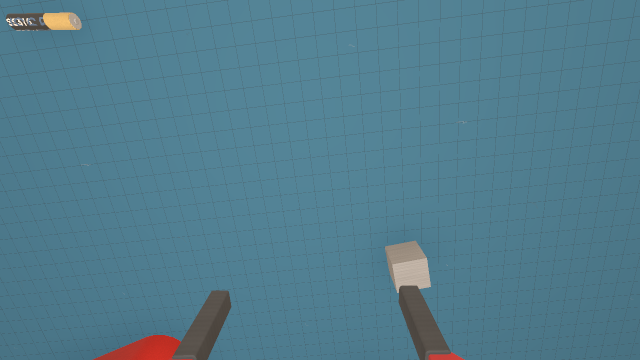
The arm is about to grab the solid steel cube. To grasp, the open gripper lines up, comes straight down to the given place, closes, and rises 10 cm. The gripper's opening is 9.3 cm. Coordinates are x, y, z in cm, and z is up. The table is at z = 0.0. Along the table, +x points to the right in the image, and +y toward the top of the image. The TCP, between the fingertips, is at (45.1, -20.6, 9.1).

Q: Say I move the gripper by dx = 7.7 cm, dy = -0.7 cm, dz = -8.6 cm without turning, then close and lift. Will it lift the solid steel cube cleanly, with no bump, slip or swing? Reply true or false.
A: false

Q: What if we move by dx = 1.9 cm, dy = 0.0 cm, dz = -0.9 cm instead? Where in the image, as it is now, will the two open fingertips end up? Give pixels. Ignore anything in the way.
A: (267, 288) and (427, 283)

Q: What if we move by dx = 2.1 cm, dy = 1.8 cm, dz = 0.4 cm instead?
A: (263, 275) and (443, 270)

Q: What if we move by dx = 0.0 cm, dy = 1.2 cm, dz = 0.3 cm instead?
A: (226, 283) and (402, 278)

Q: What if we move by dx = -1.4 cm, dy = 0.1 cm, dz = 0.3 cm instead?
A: (202, 301) and (373, 297)
